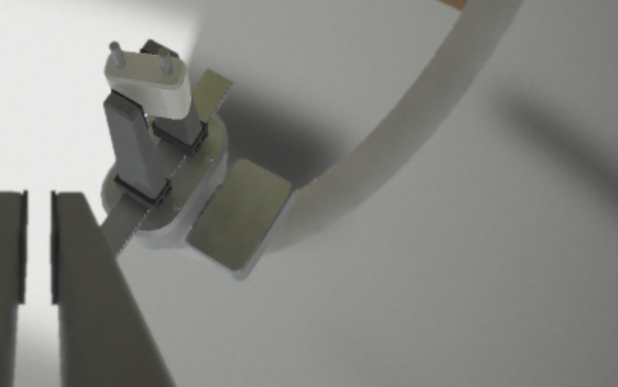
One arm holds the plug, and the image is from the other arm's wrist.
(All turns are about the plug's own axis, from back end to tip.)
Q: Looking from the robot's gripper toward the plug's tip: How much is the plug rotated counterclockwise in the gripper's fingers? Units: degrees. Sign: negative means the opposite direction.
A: -20.5
